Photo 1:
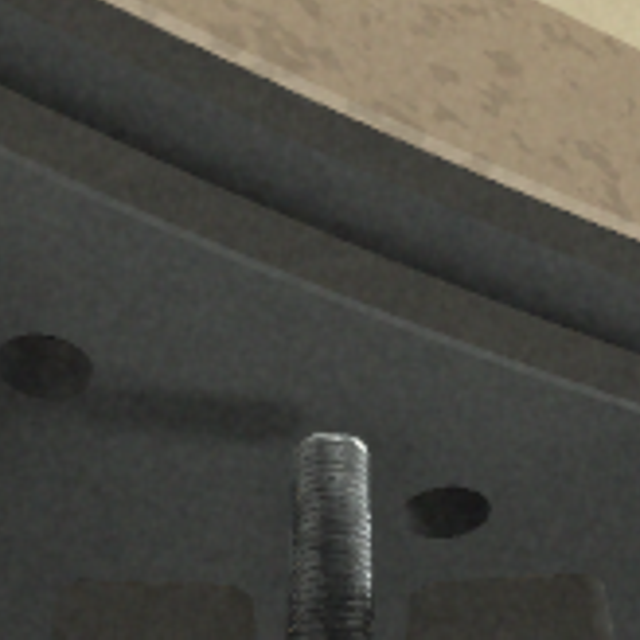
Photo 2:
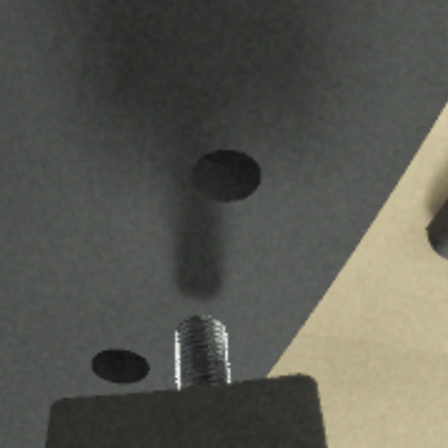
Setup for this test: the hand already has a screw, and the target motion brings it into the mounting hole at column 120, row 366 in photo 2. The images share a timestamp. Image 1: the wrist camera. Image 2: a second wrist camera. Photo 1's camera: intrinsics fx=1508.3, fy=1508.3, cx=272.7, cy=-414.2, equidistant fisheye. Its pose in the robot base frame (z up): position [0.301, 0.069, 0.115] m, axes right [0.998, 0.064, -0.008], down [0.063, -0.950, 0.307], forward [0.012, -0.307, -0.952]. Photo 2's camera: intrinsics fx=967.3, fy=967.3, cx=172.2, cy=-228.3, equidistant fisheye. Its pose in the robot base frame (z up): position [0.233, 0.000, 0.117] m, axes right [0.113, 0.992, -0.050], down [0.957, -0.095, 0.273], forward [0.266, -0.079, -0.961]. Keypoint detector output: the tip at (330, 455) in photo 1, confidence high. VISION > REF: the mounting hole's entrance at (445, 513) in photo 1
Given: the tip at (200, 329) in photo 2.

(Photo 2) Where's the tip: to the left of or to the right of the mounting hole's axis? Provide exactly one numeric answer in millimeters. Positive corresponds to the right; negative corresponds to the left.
+8.0
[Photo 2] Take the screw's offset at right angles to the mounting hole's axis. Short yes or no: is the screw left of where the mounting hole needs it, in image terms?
No
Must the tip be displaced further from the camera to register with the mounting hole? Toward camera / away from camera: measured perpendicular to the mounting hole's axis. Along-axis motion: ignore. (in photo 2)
Yes
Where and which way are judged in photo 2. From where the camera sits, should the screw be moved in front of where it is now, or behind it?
behind
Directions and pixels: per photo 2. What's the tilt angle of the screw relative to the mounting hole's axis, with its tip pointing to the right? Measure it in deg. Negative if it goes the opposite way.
-3.6
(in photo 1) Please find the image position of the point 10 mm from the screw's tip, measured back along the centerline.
(330, 571)
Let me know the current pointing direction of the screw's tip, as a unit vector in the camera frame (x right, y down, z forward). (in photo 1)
[0.03, -0.24, 0.97]
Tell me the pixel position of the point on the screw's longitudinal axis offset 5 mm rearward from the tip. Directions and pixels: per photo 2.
(202, 365)
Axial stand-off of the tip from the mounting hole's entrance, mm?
2.5 mm
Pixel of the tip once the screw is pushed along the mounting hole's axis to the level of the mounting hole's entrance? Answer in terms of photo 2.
(201, 311)
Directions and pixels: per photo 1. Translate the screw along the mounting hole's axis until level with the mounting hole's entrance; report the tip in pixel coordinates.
(329, 426)
